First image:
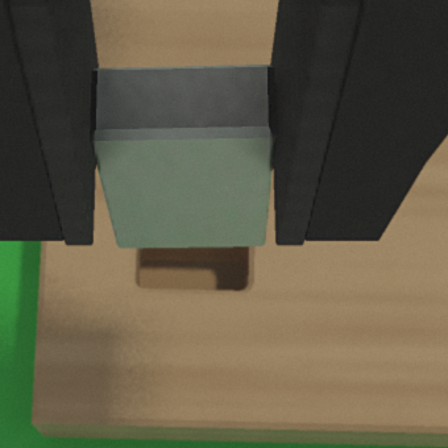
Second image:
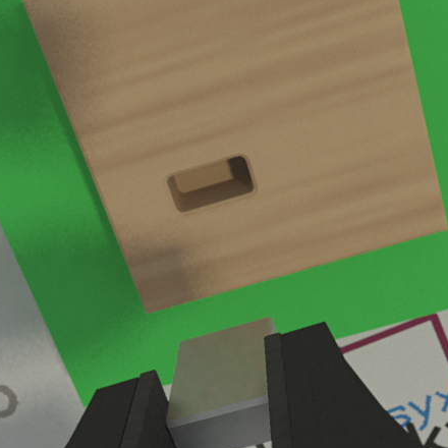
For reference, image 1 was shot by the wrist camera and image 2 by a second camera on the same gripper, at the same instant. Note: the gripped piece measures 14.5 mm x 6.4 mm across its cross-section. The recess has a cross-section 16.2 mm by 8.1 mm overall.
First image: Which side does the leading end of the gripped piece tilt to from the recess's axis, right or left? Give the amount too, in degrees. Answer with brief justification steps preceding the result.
Leading end at (191, 219)
20 mm back along its center line: (182, 110)
If it were straight, that would be at (191, 127)
The difference has a component of 9.2 px left
At about 12.64 px/mm, that's 9.2 / 12.64 = 0.7 mm
Its rear end leans asin(0.7 / 20) = 2° that way, so its leading end points right
Answer: 2 deg right
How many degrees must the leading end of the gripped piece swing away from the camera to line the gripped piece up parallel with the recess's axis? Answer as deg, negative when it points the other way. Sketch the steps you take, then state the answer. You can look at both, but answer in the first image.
If it were straight, the gripped piece would be seen about 21° from end-on
It's seen about 25° from end-on
Its rear end leans 25 - 21 = 4° away from the camera, so its leading end points towards the camera
Answer: +4
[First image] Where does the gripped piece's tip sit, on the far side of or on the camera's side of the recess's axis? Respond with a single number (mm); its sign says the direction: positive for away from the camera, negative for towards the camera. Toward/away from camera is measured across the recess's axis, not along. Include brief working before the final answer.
The first image: leading end at (191, 219), recess at (192, 260)
The second image: leading end at (231, 345), recess at (210, 185)
Let g be the gap along the axis, d the offset away from the first image's camera, and s the offset to the right in the first image
s ≈ -0.2 mm
In the first image it looks 4.0 mm out along the axis: 0.32 g + 0.95 d = 4.0
In the second image it looks 24.0 mm out along the axis: 0.35 g - 0.89 d - 0.29 s = 24.0
Solving: g = 42.6 mm, d = -10.1 mm
Answer: -10.1
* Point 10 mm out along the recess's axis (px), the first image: (192, 236)
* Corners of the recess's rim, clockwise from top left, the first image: (136, 232), (249, 235), (248, 289), (134, 286)
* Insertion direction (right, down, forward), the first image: [0.00, 0.19, 0.98]
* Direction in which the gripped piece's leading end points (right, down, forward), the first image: [0.04, 0.26, 0.96]
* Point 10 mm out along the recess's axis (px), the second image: (210, 204)
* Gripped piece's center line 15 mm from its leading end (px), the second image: (228, 401)
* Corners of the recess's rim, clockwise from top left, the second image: (165, 179), (244, 155), (255, 192), (178, 215)
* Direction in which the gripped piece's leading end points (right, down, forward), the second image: [0.05, -0.32, 0.95]
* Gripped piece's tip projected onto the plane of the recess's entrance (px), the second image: (225, 231)
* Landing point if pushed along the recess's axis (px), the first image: (190, 330)
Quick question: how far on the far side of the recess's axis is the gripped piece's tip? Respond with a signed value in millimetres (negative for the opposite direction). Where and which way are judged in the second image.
+9.8
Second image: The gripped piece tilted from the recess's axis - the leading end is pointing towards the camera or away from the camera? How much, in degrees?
3 deg away
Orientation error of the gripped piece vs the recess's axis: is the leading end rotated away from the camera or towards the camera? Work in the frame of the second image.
Away
